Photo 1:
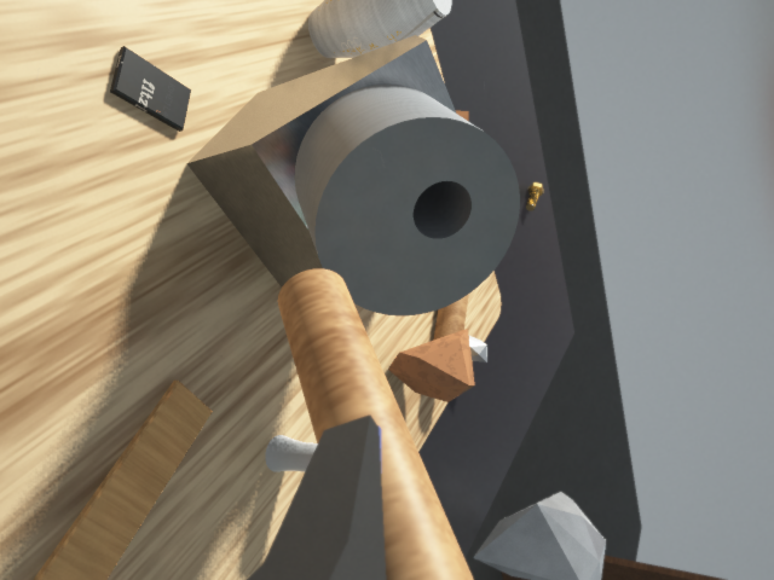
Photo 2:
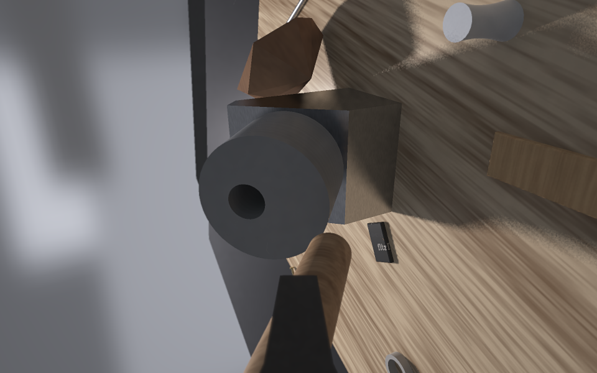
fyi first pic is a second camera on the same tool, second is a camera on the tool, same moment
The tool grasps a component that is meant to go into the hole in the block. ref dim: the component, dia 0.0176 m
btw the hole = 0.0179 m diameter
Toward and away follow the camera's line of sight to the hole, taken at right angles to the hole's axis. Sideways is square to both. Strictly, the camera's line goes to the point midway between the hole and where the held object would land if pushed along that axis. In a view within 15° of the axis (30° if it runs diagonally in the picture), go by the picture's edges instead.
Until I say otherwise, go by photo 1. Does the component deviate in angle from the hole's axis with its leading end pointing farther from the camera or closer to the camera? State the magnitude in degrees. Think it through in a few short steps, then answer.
If it were straight, the component would be seen about 33° from end-on
It's seen about 43° from end-on
Its back end leans 43 - 33 = 10° farther from the camera, so its leading end points closer to the camera
=> 10° closer

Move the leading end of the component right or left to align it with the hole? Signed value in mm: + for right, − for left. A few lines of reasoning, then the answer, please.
Leading end at [312, 296], hole at [442, 210]
Gap along the axis ≈ 19.0 mm
Pushed straight in, it lands at [302, 261]
Its miss has a component of 147.1 px left
Scale that way ≈ 3.52 px/mm
Offset = 147.1 / 3.52 = 41.8 mm
=> 41.8
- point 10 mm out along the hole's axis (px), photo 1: [455, 224]
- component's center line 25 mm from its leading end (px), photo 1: [338, 369]
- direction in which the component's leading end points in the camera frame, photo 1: [-0.32, -0.63, 0.71]
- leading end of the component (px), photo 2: [329, 253]
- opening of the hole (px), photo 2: [246, 202]
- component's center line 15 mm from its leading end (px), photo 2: [323, 270]
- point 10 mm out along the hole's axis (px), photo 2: [238, 212]
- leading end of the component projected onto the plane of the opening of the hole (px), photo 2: [336, 229]
